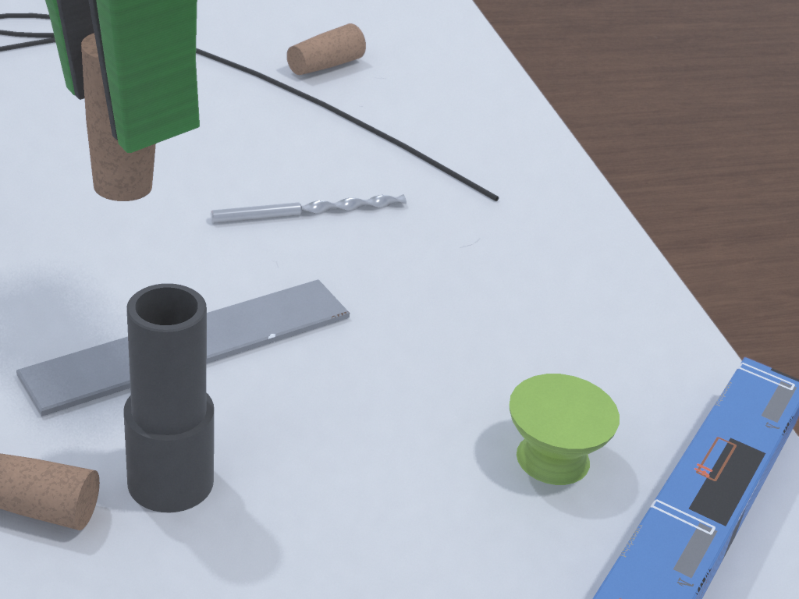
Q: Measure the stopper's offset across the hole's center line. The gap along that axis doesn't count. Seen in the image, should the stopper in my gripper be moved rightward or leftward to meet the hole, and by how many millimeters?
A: Rightward, 9.0 mm
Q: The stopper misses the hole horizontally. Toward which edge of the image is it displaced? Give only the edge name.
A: left
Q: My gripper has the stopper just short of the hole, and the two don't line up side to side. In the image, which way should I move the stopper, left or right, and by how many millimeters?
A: Right, 9.0 mm
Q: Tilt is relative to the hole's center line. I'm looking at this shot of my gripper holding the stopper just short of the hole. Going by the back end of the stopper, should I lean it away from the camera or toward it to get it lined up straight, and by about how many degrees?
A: Toward the camera, 1.9°
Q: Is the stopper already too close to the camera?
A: Yes
